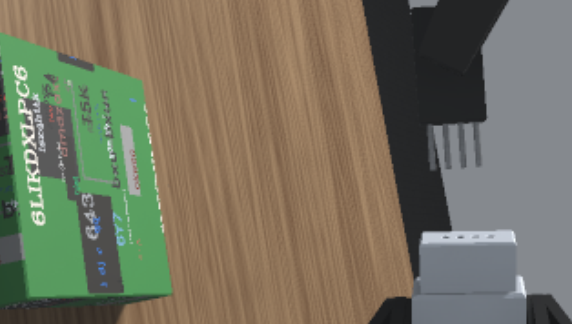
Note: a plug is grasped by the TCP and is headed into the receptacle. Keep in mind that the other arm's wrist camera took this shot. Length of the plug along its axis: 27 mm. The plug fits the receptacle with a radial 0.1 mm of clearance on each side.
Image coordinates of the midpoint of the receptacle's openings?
(467, 236)
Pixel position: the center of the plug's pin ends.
(456, 168)
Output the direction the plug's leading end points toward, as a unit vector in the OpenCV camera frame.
[0.07, 1.00, -0.06]
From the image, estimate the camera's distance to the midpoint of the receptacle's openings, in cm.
18.4 cm
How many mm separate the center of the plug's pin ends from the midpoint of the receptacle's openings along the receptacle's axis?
12.0 mm
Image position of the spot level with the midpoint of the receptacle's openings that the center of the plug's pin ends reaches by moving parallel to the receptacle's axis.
(457, 238)
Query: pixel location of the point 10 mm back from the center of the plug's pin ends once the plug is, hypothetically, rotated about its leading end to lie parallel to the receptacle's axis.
(454, 108)
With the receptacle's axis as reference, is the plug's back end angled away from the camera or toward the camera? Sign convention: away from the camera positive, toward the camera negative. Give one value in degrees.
15
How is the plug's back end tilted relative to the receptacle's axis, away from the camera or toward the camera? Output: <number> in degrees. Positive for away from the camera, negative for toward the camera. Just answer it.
15
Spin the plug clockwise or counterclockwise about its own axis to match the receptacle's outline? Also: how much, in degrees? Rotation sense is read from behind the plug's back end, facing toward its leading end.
3° clockwise
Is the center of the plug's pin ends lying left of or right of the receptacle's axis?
Left
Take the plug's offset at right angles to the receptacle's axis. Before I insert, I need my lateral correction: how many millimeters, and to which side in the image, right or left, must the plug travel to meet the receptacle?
1.6 mm, right
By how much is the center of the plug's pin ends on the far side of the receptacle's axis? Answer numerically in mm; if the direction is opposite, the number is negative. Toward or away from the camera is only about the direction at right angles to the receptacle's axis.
-1.0
